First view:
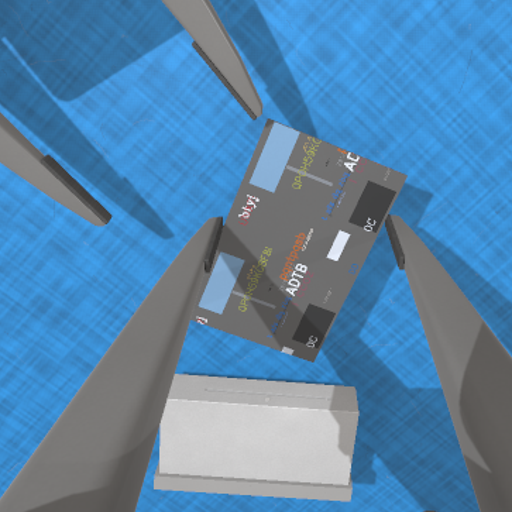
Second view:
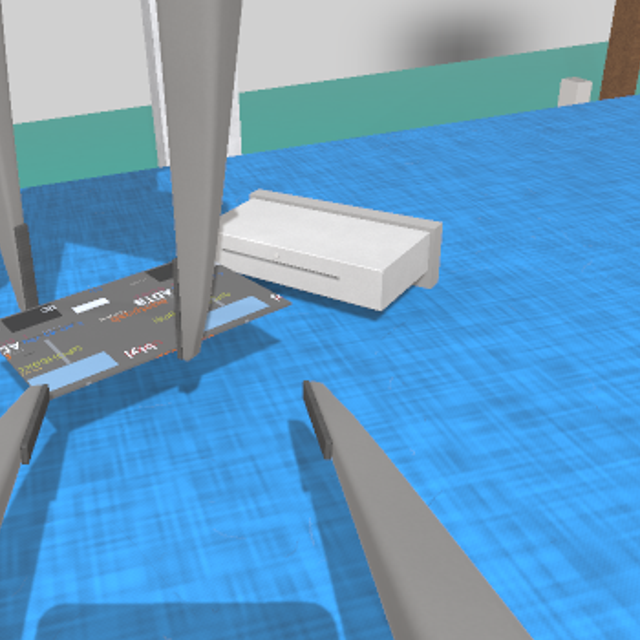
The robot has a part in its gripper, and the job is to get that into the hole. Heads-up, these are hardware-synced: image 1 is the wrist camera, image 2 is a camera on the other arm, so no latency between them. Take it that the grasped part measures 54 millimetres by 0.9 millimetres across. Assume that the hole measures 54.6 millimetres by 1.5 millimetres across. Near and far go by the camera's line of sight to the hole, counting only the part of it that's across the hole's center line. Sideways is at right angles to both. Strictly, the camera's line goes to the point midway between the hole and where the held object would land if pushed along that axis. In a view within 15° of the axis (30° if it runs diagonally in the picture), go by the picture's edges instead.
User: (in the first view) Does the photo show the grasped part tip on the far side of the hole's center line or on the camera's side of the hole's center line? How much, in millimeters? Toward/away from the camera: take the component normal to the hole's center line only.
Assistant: Camera's side, 11.0 mm

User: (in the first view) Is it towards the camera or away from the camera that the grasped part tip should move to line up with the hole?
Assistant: Away

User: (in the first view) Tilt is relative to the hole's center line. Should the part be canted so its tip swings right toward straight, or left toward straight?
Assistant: Right

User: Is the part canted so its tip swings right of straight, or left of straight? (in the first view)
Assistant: Left

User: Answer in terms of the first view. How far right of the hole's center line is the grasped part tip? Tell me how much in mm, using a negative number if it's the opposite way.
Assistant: -9.0

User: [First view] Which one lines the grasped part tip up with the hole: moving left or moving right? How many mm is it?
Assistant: Right, 9.0 mm

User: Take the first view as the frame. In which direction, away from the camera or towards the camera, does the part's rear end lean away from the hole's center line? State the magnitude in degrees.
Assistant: Towards, 1°
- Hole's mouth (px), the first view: [268, 394]
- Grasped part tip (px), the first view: [250, 340]
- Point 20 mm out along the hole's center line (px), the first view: [271, 354]
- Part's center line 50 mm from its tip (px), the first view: [299, 233]
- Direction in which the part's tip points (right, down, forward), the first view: [-0.39, 0.88, 0.26]
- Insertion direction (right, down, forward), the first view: [-0.10, 0.96, 0.28]
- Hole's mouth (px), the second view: [277, 263]
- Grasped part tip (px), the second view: [242, 276]
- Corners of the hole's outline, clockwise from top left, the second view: [223, 248], [337, 276], [337, 280], [223, 251]
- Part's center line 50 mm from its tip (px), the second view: [115, 322]
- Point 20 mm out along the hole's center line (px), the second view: [247, 283]
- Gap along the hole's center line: 34.0 mm
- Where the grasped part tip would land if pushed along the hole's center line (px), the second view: [295, 241]
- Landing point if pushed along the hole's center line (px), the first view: [245, 411]
